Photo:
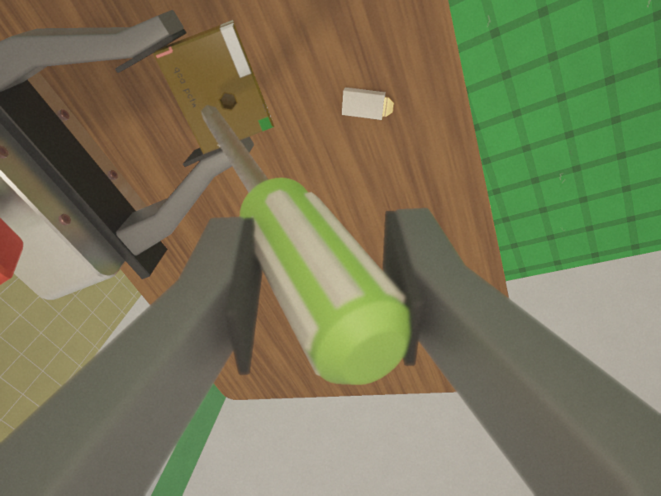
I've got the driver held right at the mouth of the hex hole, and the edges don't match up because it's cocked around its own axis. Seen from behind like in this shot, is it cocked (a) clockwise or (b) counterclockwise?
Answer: a
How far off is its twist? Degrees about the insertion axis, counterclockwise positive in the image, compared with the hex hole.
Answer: -11
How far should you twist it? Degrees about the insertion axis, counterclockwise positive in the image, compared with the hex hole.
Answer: +11
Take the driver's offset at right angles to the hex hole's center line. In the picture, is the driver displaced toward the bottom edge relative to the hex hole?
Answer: Yes
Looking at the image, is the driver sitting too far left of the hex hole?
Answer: Yes
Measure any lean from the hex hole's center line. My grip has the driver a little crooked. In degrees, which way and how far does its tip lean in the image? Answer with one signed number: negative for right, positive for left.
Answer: 13°
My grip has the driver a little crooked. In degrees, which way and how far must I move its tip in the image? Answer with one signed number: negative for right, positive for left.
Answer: -13°
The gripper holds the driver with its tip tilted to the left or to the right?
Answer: The tip is tilted to the left.
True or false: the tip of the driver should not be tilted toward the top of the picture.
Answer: True
